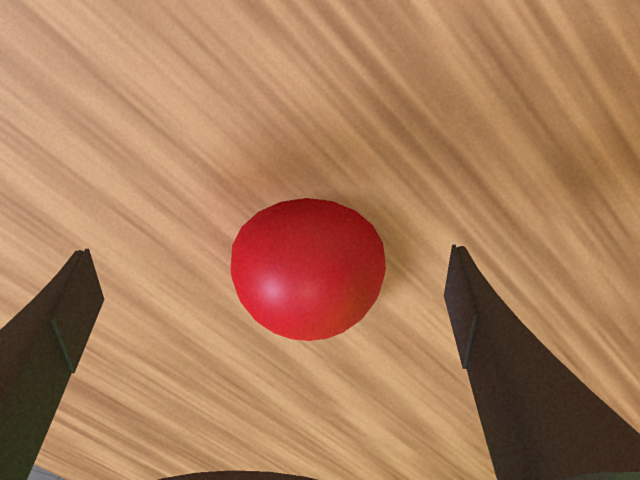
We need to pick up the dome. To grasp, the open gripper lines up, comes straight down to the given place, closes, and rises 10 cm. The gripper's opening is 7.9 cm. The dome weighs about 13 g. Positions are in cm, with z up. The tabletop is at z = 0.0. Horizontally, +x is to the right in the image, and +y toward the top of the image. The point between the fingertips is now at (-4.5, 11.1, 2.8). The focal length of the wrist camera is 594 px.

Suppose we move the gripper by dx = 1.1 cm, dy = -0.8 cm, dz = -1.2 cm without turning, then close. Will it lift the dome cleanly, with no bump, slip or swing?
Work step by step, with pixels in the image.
Open fingertips: (162, 266) and (477, 263)
Their height above the table: 1.6 cm
Way in: clear.
The fingers overlap it by 0.6 cm from their tips.
They meet a corner or a slope.
That's too steep for friction to hold.
Answer: No
